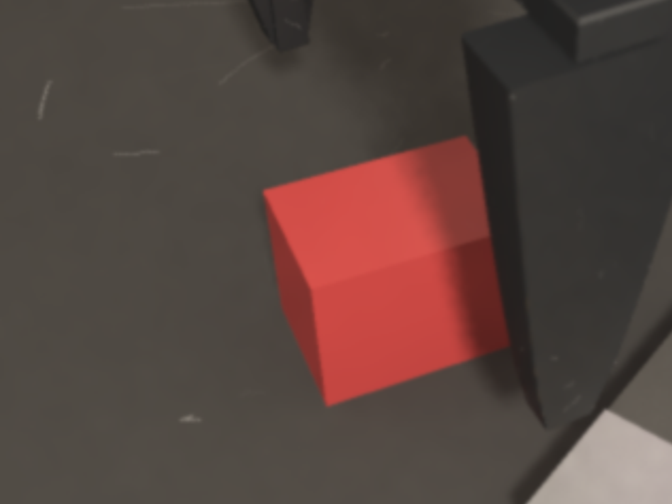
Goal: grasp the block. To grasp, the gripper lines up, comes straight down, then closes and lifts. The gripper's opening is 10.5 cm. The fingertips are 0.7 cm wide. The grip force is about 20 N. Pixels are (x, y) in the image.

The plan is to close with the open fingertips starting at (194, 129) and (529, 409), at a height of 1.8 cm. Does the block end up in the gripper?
Yes.
